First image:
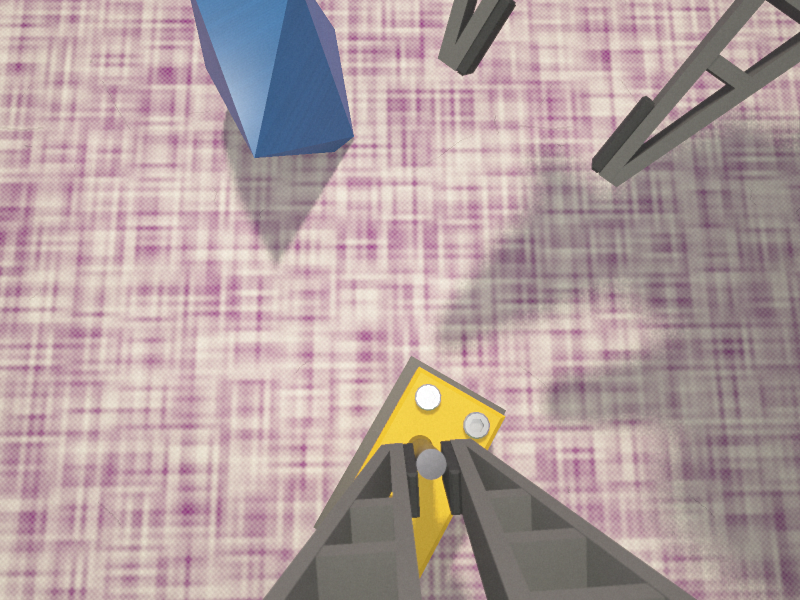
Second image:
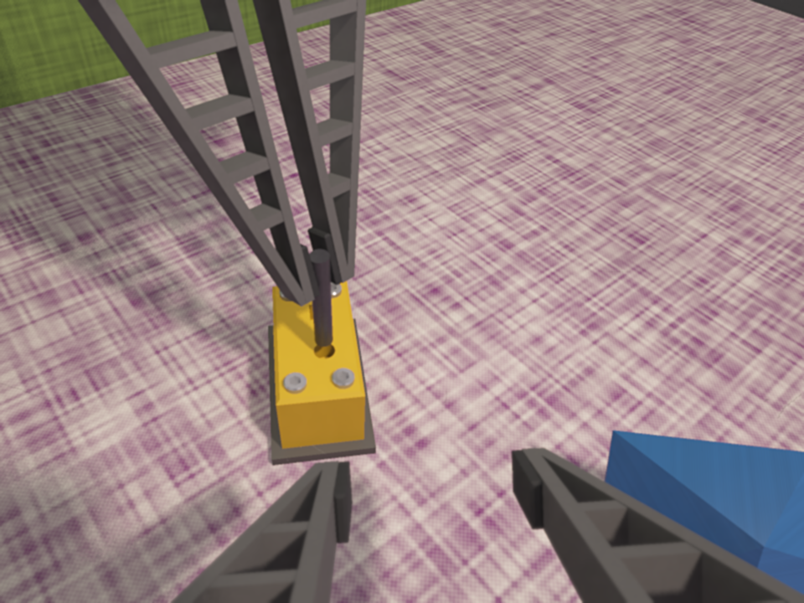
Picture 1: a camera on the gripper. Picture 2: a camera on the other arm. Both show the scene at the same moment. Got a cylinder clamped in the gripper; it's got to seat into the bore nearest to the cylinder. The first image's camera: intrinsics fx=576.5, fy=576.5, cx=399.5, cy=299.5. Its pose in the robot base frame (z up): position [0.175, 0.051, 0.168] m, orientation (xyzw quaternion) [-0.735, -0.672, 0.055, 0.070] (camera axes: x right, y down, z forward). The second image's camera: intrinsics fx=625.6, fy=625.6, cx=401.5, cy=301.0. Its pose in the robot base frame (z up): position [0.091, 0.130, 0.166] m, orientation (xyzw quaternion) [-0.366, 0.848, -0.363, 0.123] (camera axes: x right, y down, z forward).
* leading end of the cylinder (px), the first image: (421, 450)
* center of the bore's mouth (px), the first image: (420, 448)
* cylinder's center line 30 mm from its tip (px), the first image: (430, 463)
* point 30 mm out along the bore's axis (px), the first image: (427, 460)
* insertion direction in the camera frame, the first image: [-0.01, 0.18, 0.98]
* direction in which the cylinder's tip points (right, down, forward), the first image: [-0.02, 0.18, 0.98]
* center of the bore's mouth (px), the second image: (324, 350)
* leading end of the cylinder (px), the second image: (323, 339)
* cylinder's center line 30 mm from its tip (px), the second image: (319, 261)
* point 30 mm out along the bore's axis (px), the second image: (320, 275)
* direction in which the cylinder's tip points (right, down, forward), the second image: [-0.05, 0.70, 0.71]
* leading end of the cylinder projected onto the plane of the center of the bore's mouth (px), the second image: (324, 350)
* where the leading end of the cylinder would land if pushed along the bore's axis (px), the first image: (420, 448)
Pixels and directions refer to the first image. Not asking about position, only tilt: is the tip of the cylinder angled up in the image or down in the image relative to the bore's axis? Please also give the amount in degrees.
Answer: 0 degrees
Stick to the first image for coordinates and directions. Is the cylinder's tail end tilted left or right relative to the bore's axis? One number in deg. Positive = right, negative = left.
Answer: 0
